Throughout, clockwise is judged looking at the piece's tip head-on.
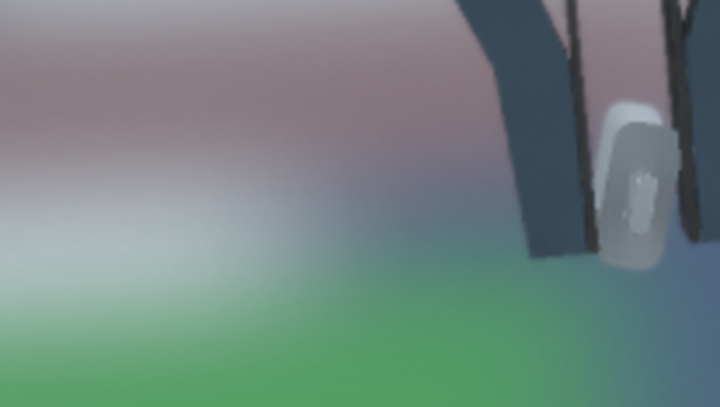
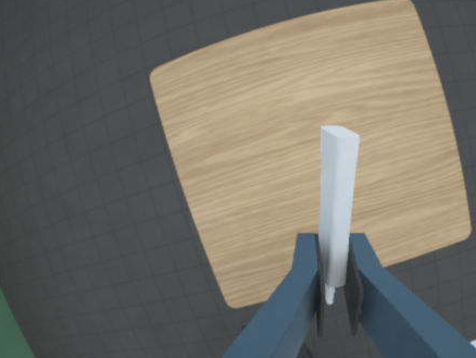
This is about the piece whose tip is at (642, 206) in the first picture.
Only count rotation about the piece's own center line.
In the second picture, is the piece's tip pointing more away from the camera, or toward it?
Away

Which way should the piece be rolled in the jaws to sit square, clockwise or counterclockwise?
Counterclockwise

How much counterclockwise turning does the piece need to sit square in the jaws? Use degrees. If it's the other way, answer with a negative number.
+16
